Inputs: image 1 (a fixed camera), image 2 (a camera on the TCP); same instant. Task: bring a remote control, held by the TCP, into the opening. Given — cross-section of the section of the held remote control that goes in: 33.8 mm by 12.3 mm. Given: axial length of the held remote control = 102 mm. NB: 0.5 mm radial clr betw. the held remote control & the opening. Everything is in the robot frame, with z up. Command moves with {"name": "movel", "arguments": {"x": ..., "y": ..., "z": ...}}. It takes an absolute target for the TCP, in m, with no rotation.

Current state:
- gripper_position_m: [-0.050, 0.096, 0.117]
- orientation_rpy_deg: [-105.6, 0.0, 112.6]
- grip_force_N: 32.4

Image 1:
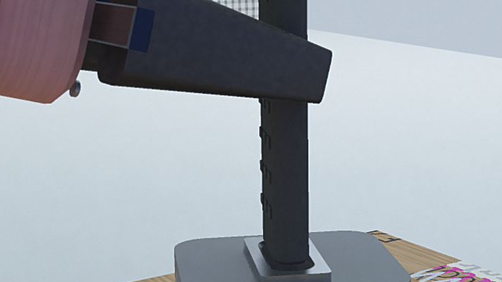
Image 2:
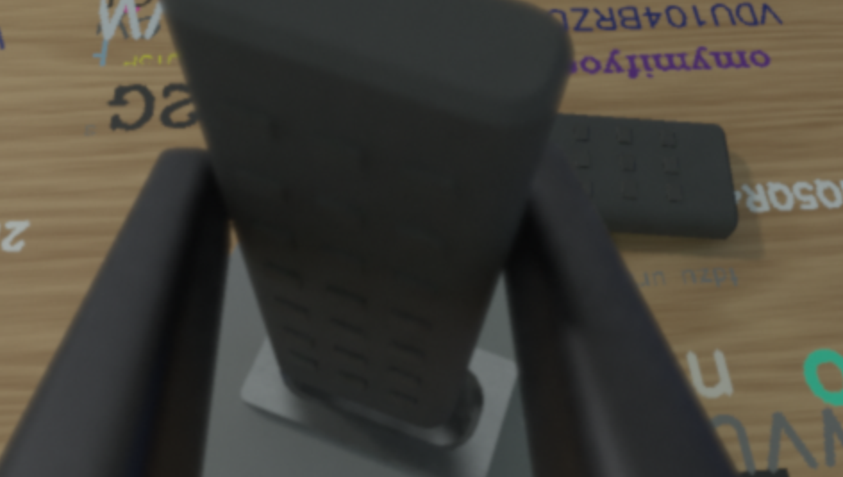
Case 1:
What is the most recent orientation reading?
[-105.6, 0.0, 112.6]
